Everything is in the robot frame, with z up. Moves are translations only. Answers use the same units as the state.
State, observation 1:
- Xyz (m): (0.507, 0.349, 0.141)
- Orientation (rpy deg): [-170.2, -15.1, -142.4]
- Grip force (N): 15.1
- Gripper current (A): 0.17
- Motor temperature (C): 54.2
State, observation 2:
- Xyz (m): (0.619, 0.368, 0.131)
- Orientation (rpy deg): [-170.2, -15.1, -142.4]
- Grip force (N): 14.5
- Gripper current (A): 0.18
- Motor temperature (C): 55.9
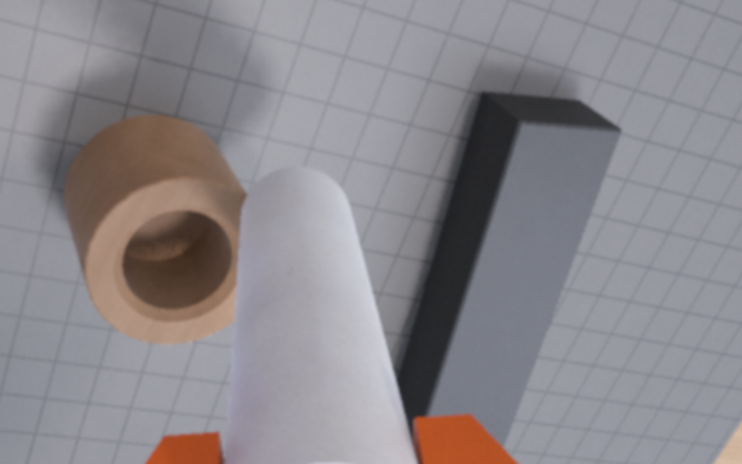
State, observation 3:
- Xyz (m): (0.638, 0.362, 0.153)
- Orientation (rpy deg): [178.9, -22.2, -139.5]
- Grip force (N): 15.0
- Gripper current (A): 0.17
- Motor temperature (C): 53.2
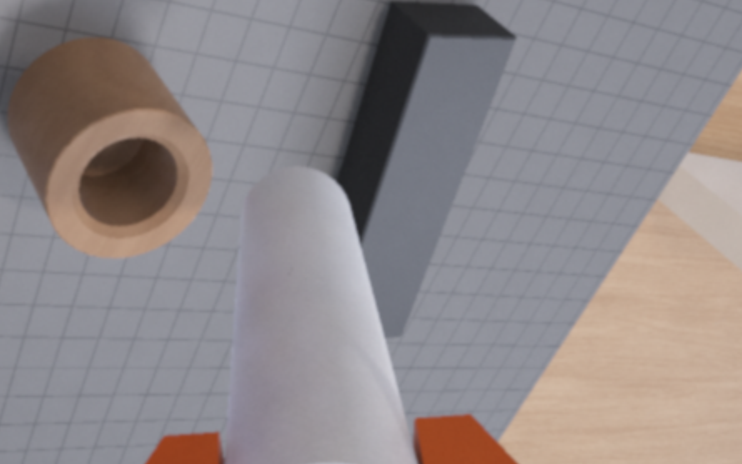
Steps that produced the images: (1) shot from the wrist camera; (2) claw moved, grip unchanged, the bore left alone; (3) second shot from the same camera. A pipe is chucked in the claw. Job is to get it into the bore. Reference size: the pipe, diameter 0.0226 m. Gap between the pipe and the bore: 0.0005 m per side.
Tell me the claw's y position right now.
0.362
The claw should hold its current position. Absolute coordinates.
(0.638, 0.362, 0.153)
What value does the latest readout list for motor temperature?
53.2 C
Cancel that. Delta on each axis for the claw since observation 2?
(0.019, -0.006, 0.022)
